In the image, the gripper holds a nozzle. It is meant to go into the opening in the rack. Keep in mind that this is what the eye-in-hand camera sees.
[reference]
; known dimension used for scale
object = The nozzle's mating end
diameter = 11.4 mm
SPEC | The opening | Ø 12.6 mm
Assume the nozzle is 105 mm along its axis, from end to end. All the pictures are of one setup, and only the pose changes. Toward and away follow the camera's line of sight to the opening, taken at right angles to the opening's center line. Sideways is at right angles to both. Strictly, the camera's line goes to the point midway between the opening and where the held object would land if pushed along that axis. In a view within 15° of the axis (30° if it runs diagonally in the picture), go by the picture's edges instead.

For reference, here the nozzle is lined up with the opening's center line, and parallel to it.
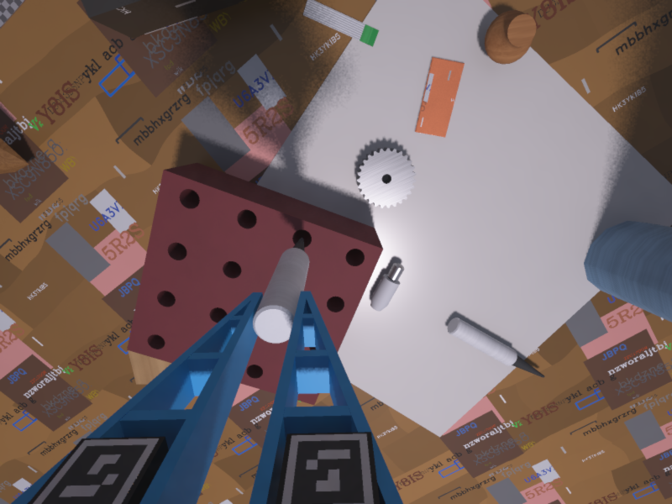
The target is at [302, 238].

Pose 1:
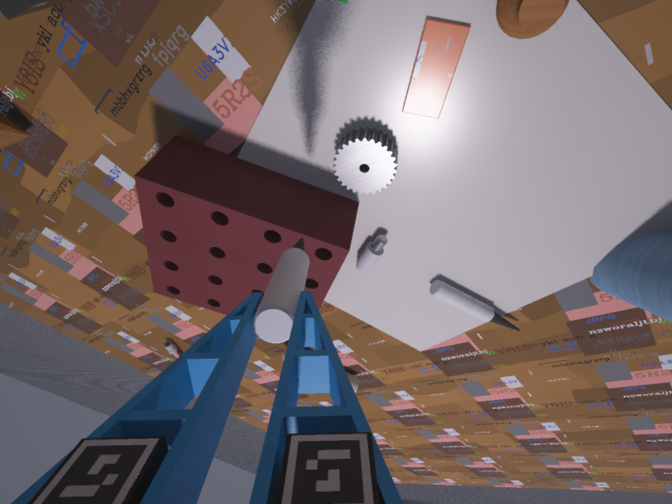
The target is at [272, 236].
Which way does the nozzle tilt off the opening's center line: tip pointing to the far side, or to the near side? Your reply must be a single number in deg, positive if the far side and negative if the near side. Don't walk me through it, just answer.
29

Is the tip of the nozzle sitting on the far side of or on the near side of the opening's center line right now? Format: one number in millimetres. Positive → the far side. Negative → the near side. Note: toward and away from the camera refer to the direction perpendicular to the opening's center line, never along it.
-15.9

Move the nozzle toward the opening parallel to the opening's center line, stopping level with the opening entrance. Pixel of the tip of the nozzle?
[304, 231]

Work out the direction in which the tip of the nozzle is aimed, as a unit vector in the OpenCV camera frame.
[0.00, -0.33, 0.94]

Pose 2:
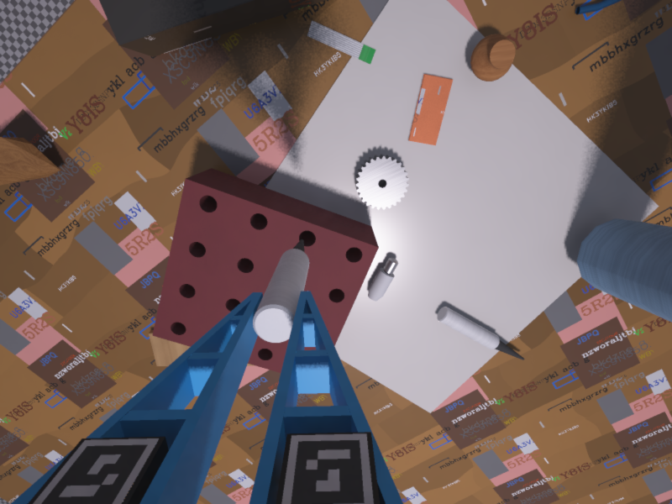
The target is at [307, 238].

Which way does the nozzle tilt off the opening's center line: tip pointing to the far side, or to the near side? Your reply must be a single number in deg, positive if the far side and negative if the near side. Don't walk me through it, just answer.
3

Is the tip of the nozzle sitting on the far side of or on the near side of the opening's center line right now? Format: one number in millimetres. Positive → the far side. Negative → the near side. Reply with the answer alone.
-8.3

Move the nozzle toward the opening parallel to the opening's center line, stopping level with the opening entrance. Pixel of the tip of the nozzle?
[305, 227]

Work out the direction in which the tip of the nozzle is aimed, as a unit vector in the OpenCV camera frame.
[0.00, -0.32, 0.95]

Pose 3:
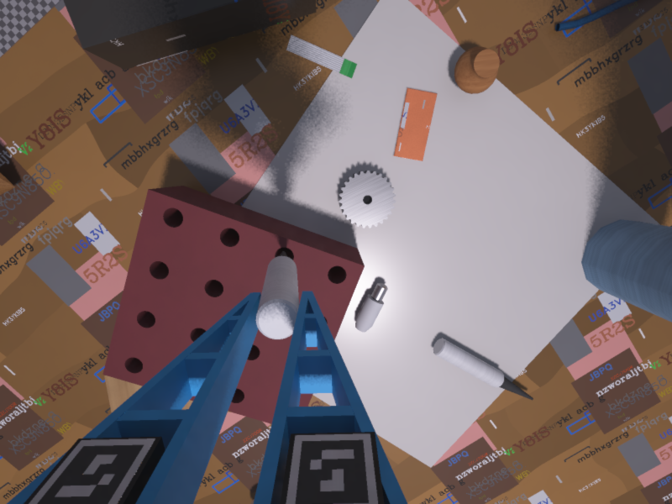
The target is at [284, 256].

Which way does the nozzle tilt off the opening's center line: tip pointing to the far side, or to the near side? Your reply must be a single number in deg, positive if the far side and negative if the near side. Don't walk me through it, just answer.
3

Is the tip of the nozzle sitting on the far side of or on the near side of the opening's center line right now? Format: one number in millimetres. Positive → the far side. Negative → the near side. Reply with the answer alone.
-2.5

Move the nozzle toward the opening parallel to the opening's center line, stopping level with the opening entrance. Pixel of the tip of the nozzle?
[283, 252]

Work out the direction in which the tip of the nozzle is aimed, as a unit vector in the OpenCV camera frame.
[-0.13, -0.23, 0.97]

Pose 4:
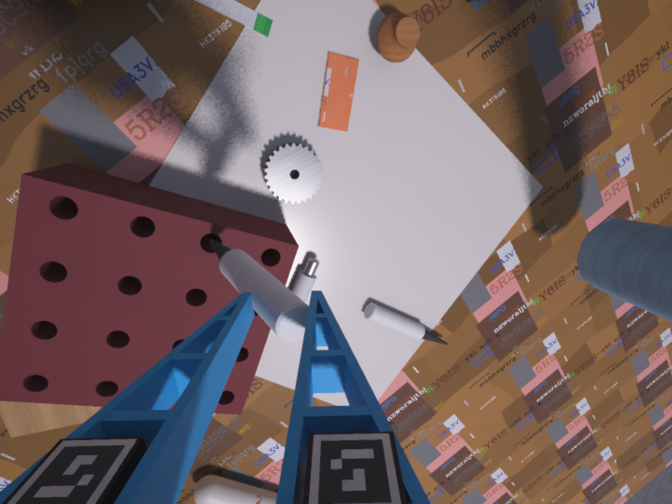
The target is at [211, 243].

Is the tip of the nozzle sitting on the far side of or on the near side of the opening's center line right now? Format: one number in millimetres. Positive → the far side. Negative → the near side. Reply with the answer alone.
-1.8

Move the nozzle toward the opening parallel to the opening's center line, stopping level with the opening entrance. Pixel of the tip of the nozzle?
[211, 240]

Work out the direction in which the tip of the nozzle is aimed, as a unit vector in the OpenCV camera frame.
[-0.58, -0.31, 0.76]

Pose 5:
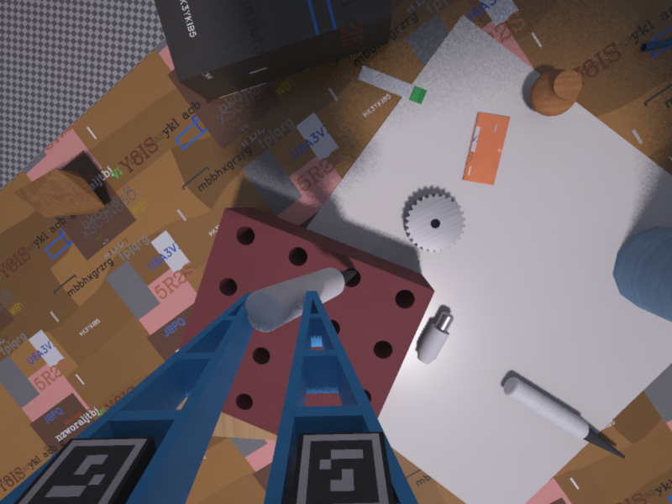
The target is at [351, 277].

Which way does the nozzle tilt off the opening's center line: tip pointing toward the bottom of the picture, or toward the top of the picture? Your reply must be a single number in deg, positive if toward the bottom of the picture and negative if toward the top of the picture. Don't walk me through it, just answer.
3

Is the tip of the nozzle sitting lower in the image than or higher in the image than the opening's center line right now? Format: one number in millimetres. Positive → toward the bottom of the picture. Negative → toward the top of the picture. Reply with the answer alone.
-4.0

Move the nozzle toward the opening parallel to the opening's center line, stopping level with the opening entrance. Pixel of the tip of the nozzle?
[355, 271]

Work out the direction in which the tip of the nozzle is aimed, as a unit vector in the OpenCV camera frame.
[0.37, -0.08, 0.92]

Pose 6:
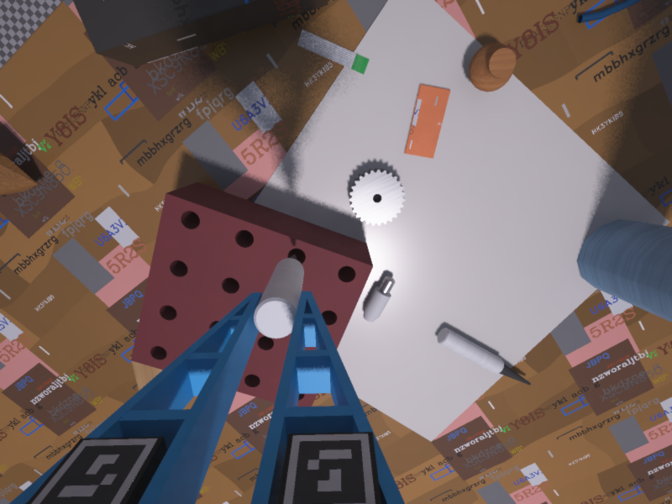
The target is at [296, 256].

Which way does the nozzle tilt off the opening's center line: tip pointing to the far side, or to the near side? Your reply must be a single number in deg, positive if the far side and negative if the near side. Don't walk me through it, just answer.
8

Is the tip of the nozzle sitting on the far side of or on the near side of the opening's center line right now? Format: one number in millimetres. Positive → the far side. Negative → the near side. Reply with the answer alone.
-4.1

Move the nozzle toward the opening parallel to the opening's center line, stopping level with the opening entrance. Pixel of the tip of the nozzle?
[296, 250]

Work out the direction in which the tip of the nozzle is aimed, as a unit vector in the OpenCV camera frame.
[-0.06, -0.20, 0.98]

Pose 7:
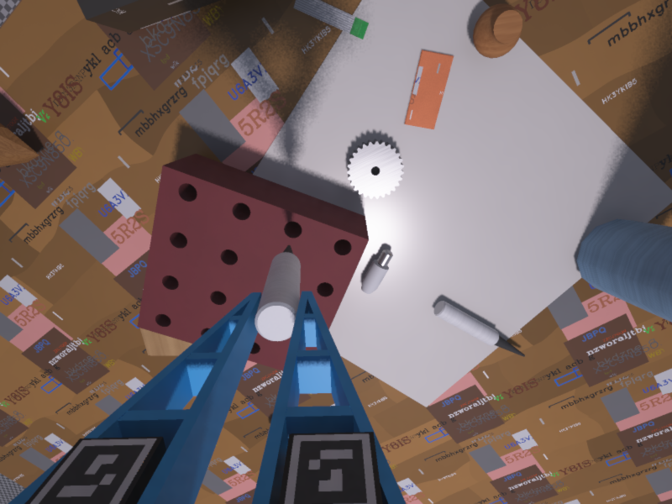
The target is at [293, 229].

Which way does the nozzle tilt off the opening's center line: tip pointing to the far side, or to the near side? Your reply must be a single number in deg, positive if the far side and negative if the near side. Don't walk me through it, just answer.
10

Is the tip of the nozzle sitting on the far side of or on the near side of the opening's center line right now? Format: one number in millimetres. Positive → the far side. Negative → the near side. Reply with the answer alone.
4.0

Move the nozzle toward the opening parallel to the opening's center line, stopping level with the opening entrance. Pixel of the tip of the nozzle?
[293, 235]

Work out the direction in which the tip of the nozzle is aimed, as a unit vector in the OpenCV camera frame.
[-0.09, -0.27, 0.96]
